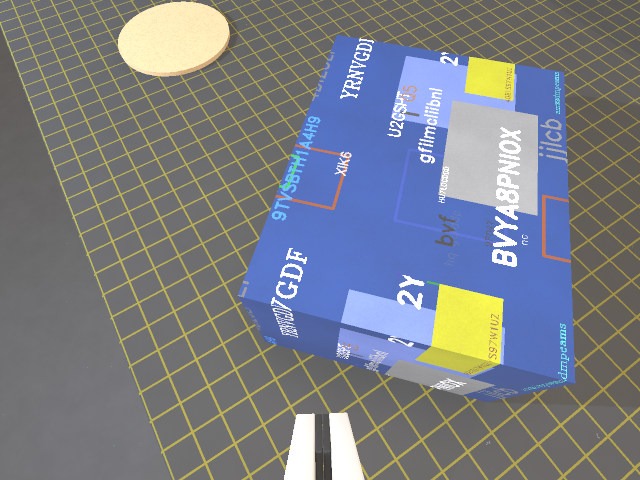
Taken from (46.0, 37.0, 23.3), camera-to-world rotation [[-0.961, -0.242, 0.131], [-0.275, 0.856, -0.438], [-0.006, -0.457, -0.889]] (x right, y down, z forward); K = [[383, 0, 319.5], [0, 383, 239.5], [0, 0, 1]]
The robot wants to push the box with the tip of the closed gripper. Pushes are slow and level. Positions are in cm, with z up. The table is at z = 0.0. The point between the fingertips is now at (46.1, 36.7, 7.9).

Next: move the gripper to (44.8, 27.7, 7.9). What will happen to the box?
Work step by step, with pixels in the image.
The push goes from (322, 426) to (401, 226).
In the image, it goes mostly up.
The center of mass is at (409, 211). Projected to the push's height, it's at (424, 173).
The push's line passes through the center of mass.
Pushing up, through the center of mass, slides it with almost no turn.
Answer: It slides along with almost no turn.
